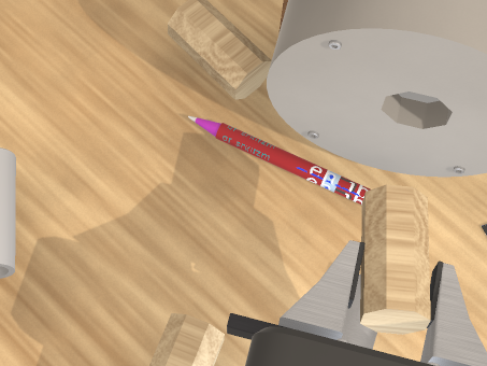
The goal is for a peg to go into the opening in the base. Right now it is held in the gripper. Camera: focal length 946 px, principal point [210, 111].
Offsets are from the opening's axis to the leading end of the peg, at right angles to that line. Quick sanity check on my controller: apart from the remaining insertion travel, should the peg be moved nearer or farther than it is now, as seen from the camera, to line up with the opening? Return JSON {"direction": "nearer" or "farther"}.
{"direction": "farther"}

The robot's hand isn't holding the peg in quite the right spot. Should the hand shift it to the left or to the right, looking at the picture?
It should shift it to the right.

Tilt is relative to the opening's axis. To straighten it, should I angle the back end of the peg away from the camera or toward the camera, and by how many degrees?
Away from the camera, 4 degrees

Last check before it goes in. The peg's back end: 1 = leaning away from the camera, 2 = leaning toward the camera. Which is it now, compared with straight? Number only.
2

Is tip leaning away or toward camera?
away

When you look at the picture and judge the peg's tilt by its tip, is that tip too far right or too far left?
The tip is too far left.

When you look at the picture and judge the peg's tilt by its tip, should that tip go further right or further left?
The tip should go further right.
